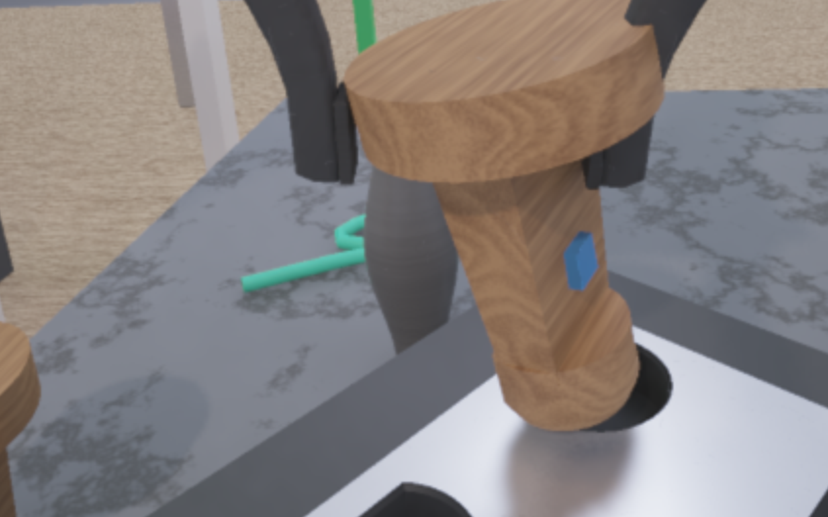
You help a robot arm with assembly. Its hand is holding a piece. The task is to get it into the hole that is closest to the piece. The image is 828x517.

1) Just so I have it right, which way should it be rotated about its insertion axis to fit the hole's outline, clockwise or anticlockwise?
Clockwise
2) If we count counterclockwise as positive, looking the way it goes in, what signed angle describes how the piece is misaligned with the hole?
14.0°
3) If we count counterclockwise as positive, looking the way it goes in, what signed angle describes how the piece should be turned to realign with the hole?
-14.0°
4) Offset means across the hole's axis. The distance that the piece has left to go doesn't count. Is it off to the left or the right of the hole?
left
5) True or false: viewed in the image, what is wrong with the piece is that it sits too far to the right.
False
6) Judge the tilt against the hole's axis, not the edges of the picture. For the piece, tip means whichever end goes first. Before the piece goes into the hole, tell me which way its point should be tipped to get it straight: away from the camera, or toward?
Toward
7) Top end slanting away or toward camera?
toward
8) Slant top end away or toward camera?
away
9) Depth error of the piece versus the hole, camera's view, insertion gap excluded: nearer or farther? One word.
nearer
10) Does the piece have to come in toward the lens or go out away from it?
out
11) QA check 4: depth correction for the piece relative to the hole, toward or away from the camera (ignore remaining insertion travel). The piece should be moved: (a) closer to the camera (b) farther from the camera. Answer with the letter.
b
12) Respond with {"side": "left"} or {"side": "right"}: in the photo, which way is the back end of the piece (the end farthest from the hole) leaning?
{"side": "left"}
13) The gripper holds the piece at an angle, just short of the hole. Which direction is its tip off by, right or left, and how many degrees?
Right, 8.3 degrees
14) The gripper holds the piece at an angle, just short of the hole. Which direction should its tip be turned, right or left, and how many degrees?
Left, 8.3 degrees
